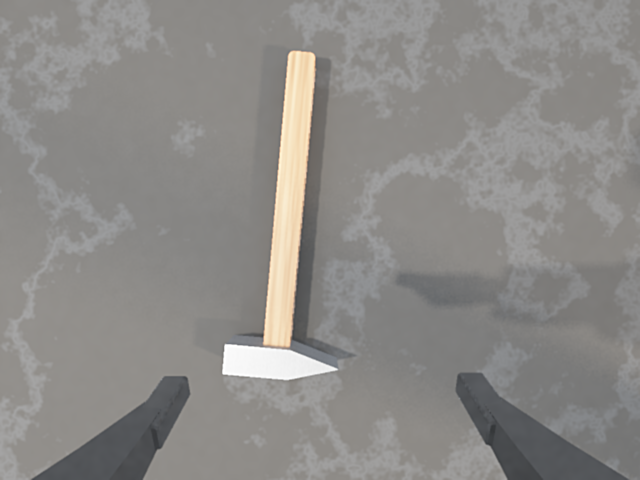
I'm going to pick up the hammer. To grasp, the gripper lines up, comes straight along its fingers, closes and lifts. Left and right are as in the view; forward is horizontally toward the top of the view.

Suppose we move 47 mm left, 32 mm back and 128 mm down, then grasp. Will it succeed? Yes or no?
Yes

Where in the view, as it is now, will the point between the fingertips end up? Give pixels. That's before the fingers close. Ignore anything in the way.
(260, 343)

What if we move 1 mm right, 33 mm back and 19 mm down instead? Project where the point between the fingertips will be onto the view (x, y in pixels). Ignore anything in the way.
(323, 440)

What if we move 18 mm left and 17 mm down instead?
(279, 362)
